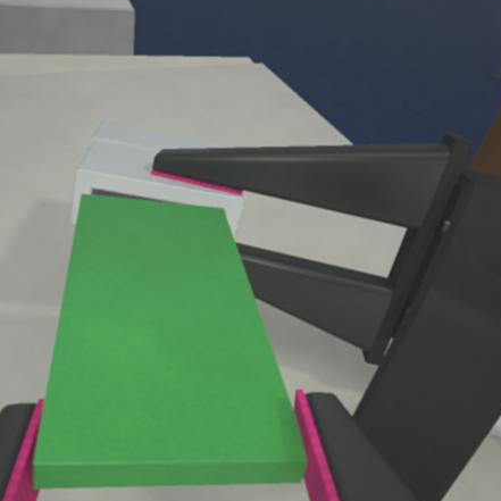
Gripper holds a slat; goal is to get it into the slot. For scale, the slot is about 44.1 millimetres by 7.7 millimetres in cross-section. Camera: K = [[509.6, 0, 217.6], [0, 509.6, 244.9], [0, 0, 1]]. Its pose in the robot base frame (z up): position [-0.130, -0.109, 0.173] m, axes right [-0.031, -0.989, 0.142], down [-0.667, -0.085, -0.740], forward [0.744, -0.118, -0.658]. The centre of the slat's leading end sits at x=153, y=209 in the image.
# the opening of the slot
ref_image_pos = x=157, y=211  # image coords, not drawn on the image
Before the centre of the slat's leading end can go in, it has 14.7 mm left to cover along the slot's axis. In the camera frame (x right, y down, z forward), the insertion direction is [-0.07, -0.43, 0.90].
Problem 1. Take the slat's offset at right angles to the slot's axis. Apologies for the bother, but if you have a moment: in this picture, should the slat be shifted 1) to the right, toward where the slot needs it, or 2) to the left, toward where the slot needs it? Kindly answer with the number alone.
1
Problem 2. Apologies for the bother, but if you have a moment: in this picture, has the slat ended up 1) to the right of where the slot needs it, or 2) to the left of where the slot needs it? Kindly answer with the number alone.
2
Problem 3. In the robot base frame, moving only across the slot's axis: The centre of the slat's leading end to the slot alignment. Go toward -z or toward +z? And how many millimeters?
6.0 mm -z
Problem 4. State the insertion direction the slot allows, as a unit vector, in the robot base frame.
[0.96, 0.00, -0.29]
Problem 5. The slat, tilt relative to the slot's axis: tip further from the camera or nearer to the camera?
Nearer
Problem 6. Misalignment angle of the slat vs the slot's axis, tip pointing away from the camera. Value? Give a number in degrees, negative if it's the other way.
-5.3
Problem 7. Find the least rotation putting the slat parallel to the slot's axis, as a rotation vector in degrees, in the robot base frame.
[-2, 5, -5]
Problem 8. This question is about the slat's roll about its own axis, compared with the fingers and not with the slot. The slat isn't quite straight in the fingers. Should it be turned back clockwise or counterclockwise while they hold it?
It should be turned back counterclockwise, 9.4 degrees.
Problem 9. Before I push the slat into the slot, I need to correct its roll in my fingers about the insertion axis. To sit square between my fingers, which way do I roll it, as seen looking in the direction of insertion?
Counterclockwise
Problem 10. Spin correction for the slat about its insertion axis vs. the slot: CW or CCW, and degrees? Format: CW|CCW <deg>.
CW 1.9
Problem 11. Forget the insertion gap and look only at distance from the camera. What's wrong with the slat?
Too close to the camera.
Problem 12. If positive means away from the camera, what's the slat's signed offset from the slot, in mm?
-6.2 mm
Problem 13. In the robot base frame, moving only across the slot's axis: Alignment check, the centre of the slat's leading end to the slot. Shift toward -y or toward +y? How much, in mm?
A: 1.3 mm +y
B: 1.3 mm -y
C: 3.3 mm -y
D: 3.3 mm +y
B
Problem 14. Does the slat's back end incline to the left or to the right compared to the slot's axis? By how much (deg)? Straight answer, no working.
5.4 deg right
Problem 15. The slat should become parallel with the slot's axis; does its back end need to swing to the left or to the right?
Left
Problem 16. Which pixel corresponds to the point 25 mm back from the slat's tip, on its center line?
x=157, y=253
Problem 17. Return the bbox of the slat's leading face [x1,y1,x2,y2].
[80, 193, 223, 224]
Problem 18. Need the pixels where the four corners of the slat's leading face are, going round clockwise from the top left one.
x=81, y=193, x=223, y=207, x=219, y=224, x=80, y=211
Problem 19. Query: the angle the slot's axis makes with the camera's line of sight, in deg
21.7
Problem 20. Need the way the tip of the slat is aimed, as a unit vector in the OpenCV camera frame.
[-0.15, -0.52, 0.84]
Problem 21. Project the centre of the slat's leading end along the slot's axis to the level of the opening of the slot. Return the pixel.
x=155, y=193
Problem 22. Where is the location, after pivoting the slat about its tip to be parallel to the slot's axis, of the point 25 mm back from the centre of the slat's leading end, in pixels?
x=149, y=245
